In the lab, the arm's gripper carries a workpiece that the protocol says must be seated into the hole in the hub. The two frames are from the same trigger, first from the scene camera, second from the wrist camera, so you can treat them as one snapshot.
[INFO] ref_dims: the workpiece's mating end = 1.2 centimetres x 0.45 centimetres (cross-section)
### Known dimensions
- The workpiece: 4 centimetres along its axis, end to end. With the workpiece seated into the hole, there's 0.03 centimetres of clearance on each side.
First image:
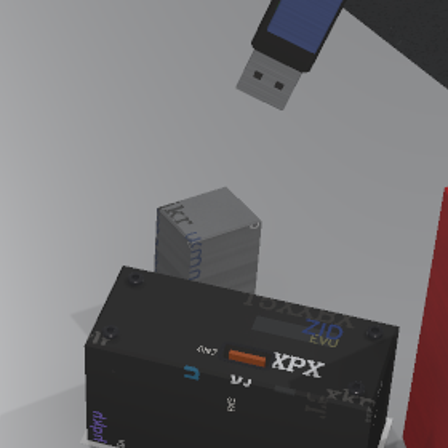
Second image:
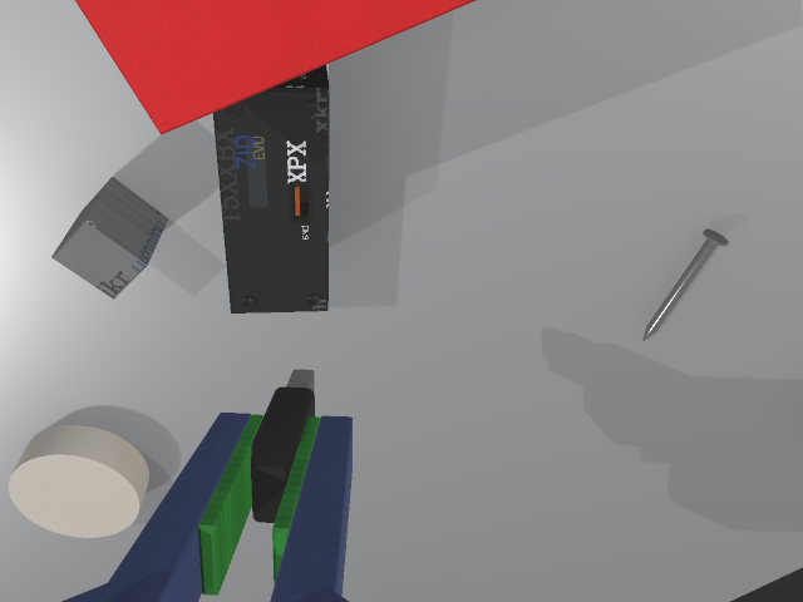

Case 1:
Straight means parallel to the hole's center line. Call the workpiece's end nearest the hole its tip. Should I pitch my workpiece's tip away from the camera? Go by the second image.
No.
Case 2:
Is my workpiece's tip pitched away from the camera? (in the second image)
Yes.
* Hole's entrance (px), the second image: (300, 202)
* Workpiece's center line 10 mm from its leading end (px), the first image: (278, 60)
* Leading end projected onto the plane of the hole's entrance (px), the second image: (297, 204)
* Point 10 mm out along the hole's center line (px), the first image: (248, 328)
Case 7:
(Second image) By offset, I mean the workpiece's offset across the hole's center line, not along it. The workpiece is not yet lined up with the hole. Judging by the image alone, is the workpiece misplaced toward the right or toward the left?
Toward the left
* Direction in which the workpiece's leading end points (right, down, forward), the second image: [0.03, -0.30, 0.95]
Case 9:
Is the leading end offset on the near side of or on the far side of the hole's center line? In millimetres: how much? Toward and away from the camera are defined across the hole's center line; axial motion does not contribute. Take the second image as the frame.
Far side, 0.5 mm
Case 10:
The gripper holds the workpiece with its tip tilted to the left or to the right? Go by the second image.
The tip is tilted to the right.
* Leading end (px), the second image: (304, 395)
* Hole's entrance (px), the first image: (246, 355)
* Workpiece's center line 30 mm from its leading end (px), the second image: (279, 465)
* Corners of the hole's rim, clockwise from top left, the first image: (226, 343), (272, 354), (267, 367), (220, 357)
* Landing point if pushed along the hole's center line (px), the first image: (245, 353)
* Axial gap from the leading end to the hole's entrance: 84.4 mm
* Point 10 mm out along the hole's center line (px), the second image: (301, 219)
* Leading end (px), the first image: (260, 95)
